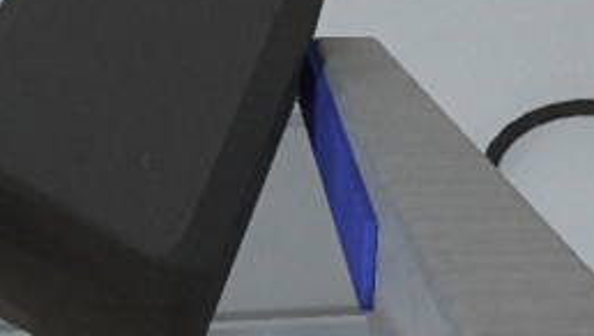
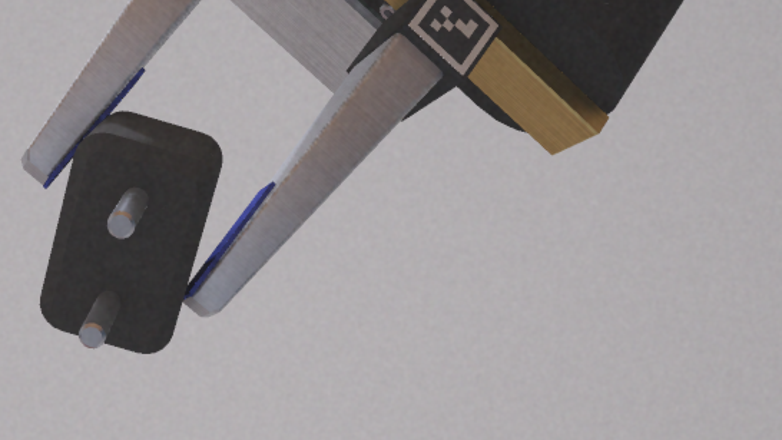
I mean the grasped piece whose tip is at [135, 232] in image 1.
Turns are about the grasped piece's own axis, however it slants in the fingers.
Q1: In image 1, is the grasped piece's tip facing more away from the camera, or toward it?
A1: away
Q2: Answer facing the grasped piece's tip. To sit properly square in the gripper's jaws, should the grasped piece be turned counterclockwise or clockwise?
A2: clockwise
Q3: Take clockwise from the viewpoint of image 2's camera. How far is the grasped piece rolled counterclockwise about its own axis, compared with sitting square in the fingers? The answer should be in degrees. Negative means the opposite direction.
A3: 24.9
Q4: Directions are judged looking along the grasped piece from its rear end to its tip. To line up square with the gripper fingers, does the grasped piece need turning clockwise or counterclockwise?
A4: counterclockwise
